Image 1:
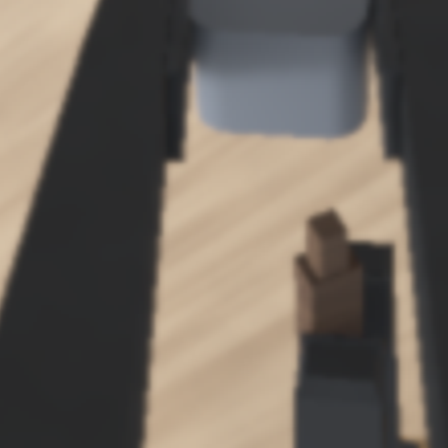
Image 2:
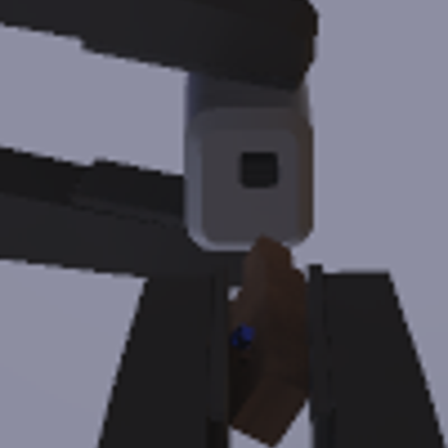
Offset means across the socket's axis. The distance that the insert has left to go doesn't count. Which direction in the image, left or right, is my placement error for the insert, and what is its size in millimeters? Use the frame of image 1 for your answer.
Right, 1 mm
